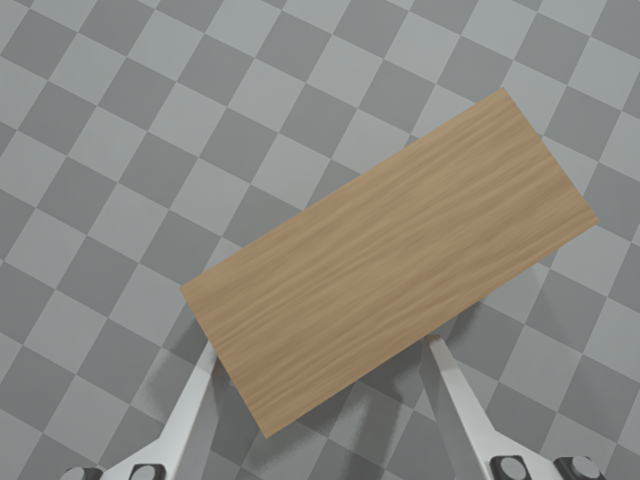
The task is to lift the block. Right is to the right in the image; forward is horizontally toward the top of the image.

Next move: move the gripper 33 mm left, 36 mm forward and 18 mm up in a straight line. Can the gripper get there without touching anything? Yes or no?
No
